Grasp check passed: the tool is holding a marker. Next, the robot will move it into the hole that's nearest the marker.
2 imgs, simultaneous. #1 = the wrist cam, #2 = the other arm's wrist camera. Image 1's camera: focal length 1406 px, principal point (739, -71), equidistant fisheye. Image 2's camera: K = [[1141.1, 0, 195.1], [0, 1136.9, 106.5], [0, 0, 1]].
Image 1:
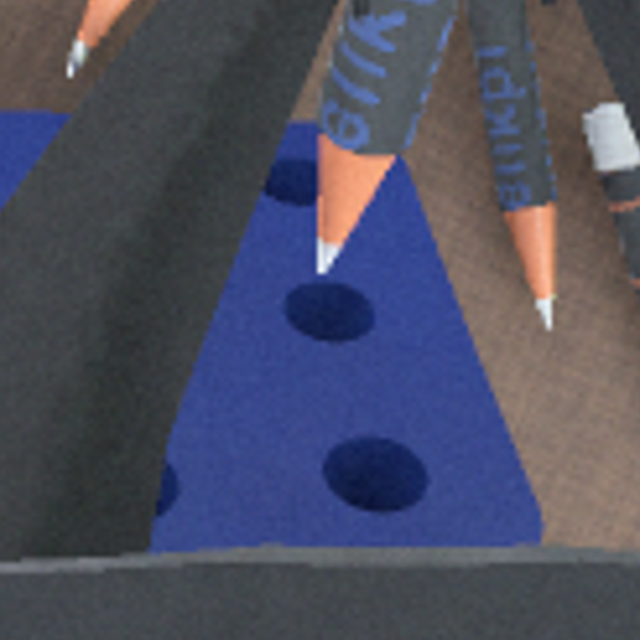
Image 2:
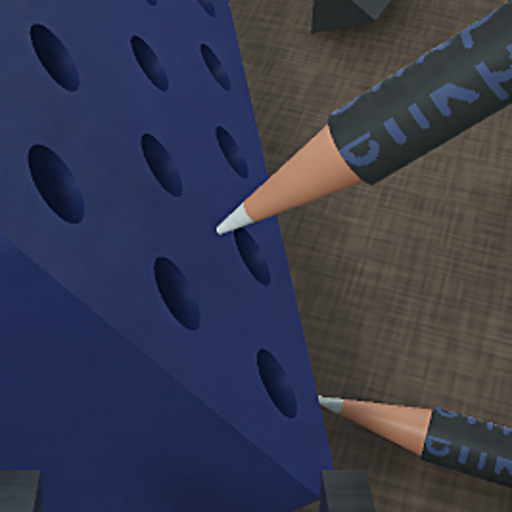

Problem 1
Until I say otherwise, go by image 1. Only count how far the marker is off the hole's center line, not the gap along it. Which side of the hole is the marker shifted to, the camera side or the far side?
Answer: The camera side, 5 mm.
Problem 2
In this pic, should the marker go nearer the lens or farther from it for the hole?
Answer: Farther
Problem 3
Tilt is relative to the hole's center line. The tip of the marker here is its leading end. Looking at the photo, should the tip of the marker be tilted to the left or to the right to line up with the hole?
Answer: To the right.
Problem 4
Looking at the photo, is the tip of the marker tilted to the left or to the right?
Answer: To the left.
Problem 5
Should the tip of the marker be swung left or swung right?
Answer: It should be swung right.
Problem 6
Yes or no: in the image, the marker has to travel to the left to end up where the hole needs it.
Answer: No
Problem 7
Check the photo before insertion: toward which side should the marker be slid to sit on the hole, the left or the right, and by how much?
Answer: The right, 2 mm
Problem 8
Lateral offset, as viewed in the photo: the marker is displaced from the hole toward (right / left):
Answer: Left
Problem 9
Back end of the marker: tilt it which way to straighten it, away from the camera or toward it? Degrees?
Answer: Away from the camera, 6°
